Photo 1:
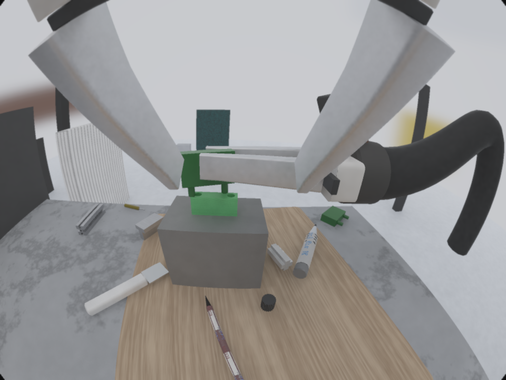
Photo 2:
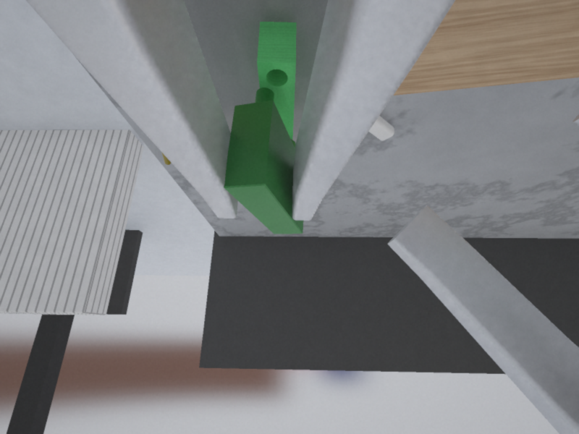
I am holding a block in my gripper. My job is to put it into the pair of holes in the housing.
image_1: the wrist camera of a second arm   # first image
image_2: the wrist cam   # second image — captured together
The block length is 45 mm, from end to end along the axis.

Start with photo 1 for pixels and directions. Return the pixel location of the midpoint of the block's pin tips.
(208, 194)
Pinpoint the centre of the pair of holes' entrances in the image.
(214, 194)
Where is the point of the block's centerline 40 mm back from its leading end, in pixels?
(206, 155)
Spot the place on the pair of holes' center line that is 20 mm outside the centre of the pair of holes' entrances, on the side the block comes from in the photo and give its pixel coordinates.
(214, 176)
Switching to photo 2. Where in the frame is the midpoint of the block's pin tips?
(278, 120)
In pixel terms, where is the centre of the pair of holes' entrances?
(277, 110)
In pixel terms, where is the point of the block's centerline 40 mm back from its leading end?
(271, 204)
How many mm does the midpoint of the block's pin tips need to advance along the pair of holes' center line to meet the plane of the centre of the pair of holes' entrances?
1 mm
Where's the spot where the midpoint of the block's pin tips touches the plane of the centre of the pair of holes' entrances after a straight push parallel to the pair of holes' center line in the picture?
(278, 119)
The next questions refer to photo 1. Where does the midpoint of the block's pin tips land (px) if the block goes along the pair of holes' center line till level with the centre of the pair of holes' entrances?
(208, 194)
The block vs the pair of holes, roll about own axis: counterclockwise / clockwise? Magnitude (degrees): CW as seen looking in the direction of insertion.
counterclockwise, 16°
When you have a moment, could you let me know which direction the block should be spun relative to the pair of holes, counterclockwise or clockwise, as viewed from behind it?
Clockwise
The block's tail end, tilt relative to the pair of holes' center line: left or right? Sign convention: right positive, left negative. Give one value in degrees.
-1
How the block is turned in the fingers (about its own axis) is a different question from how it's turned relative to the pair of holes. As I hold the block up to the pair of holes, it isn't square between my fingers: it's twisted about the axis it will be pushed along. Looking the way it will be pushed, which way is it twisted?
Counterclockwise
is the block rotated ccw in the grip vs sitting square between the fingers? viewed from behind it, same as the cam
yes
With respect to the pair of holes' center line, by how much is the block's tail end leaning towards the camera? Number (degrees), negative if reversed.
-3
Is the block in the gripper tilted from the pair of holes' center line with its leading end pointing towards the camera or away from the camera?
towards
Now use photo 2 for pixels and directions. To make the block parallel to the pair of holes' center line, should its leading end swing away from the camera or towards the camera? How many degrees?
away, 2°
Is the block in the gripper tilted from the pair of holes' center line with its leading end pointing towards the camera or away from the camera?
towards
